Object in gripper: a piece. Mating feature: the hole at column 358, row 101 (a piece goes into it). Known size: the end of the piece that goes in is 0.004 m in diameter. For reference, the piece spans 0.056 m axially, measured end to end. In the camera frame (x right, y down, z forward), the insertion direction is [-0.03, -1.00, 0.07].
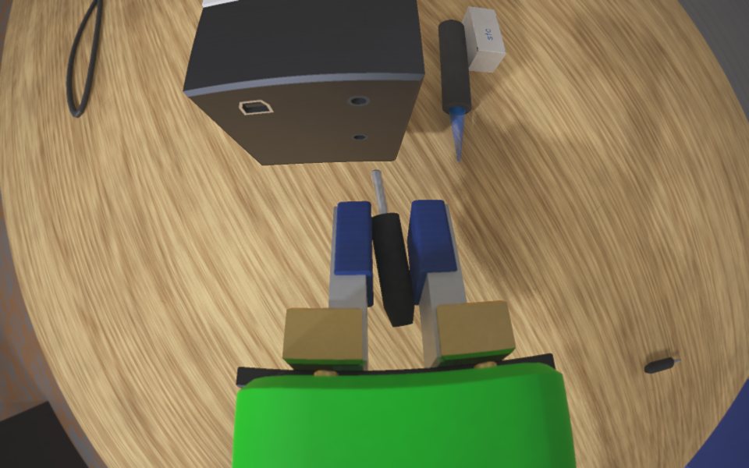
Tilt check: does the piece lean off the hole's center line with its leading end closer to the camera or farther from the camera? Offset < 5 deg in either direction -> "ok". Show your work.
If it were straight, the piece would be seen about 75° from end-on
It's seen about 67° from end-on
Its rear end leans 75 - 67 = 8° closer to the camera, so its leading end points farther from the camera
Final answer: farther
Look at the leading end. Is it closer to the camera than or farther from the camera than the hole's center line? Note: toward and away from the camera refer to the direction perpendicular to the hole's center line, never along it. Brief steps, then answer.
Leading end at [375, 171], hole at [358, 101]
Gap along the axis ≈ 15.6 mm
Pushed straight in, it lands at [374, 131]
Its miss has a component of 30.7 px farther from the camera
Scale that way ≈ 1.16 px/mm
Offset = 30.7 / 1.16 = 26.5 mm
Final answer: farther
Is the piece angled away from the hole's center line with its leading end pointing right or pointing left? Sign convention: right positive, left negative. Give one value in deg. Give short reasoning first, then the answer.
Leading end at [375, 171]
50 mm back along its center line: [399, 307]
If it were straight, that would be at [379, 308]
The difference has a component of 19.3 px right
At about 2.86 px/mm, that's 19.3 / 2.86 = 6.7 mm
Its rear end leans asin(6.7 / 50) = 8° that way, so its leading end points left
Final answer: -8
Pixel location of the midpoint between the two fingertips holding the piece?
[390, 223]
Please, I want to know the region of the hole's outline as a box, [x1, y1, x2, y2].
[350, 97, 366, 104]
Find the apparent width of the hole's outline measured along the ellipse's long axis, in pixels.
15
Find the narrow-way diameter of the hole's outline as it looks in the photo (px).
7
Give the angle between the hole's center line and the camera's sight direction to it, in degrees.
63
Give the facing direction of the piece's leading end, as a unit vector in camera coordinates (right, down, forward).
[-0.16, -0.96, 0.21]
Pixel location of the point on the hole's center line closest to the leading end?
[359, 148]
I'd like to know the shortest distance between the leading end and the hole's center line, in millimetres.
26.9
